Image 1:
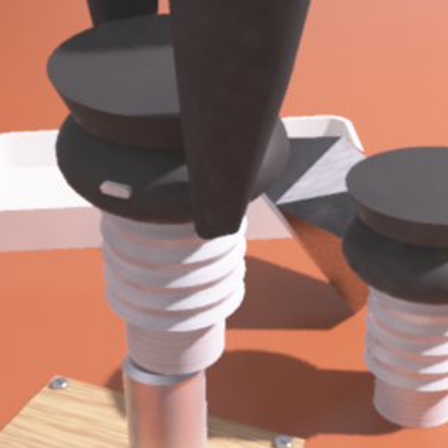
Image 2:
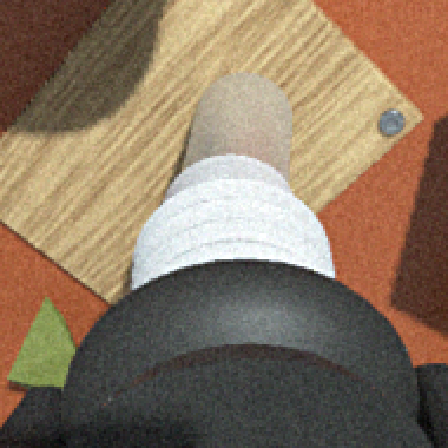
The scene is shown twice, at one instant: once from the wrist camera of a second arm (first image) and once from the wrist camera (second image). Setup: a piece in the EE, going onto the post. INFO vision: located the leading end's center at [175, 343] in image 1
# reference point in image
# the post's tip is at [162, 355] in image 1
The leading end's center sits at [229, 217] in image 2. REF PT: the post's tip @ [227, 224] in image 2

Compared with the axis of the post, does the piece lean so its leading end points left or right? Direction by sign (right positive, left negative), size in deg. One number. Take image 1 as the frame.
-1
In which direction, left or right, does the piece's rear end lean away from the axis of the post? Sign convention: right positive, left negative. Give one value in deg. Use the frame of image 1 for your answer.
1
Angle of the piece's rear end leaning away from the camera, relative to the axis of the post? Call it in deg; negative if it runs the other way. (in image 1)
-6
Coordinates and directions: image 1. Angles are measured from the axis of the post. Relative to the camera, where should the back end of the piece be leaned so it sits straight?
Away from the camera
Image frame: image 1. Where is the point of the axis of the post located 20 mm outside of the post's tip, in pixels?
[159, 296]
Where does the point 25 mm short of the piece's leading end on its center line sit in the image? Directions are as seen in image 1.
[173, 272]
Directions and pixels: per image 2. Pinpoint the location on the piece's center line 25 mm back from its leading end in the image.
[233, 285]
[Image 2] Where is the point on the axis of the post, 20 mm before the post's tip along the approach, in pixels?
[219, 276]
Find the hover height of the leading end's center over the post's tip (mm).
3.7
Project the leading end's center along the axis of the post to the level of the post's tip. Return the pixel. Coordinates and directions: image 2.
[230, 208]
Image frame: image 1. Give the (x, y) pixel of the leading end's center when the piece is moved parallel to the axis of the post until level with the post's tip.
[175, 354]
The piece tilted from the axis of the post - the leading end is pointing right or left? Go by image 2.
left
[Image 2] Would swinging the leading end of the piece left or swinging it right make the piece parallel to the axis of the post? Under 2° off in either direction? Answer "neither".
right
